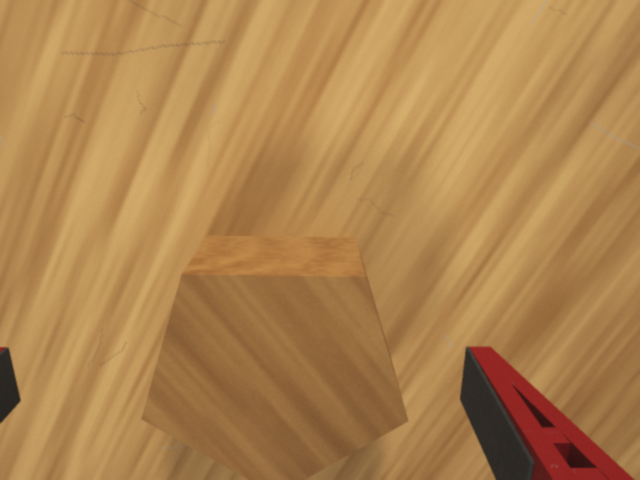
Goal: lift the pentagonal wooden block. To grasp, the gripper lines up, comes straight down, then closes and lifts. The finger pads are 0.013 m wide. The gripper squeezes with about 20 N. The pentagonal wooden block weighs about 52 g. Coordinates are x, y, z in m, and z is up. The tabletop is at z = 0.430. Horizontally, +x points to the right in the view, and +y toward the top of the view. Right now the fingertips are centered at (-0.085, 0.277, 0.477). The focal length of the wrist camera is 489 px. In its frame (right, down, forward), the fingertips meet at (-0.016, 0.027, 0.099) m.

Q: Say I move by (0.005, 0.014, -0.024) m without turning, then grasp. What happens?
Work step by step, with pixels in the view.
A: Open fingertips: (82, 265) and (459, 266)
Their height above the table: 0.023 m
Way in: clear.
The fingers overlap it by 0.005 m from their tips.
Width at the pads: 0.045 m
Once gripped, the pads press on it about 20° from head-on.
Weight: about 52 g
Center of mass: (278, 352), 0.027 m horizontally from the middle of where it's gripped
The pads can hold that.
Answer: It's held firmly, and lifts cleanly.

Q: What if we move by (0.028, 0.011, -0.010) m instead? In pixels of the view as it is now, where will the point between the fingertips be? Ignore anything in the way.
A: (373, 302)
